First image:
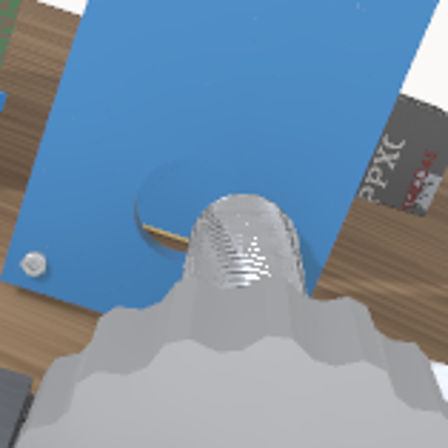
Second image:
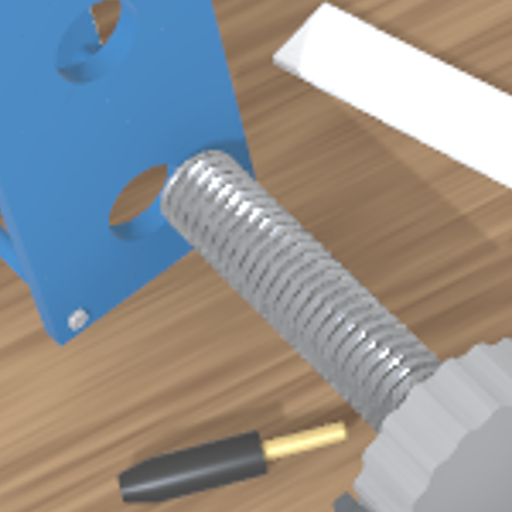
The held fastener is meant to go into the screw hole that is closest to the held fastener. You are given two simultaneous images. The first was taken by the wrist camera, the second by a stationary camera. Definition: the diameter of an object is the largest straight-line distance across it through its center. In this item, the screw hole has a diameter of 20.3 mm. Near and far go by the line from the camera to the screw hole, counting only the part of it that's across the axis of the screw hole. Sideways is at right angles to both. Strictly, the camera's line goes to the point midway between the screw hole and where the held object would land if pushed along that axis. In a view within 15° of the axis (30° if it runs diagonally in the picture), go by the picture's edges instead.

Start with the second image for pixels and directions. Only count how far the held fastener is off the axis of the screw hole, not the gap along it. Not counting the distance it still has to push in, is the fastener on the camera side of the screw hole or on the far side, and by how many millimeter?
On the far side, 5.2 mm.
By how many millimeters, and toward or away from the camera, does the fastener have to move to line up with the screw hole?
5.2 mm toward the camera.
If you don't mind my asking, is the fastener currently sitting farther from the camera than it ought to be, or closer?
farther
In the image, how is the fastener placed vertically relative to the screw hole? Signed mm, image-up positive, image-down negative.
+10.0 mm
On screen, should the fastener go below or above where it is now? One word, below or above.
below
